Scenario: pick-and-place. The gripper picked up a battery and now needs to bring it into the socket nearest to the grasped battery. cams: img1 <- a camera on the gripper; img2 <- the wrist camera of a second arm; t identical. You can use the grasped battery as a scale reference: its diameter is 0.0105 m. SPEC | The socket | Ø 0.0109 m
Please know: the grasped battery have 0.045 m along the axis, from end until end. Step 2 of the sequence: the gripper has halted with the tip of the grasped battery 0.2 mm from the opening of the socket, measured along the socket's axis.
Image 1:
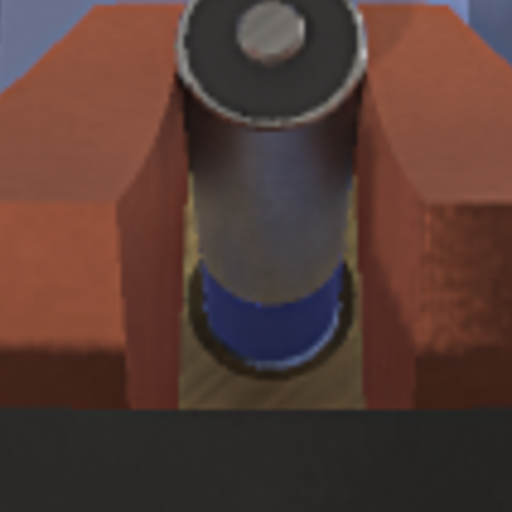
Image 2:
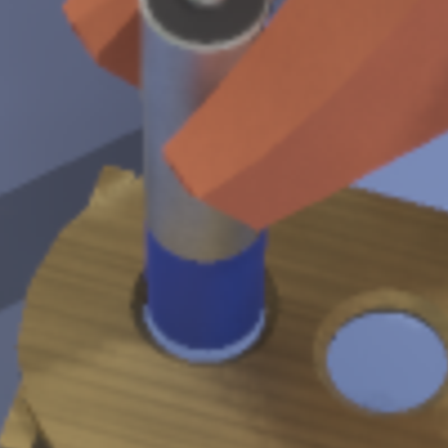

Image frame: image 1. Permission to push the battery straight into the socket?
Yes. It's lined up and straight, so slide it straight in.
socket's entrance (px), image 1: (271, 298)
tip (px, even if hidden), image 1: (271, 298)
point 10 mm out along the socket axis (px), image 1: (271, 255)
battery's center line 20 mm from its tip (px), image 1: (271, 204)
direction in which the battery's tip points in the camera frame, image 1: [0.00, 0.41, 0.91]
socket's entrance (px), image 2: (205, 303)
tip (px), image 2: (205, 302)
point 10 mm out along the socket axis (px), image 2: (205, 240)
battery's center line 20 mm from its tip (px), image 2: (205, 172)
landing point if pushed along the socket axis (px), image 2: (205, 303)
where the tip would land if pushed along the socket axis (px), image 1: (271, 299)
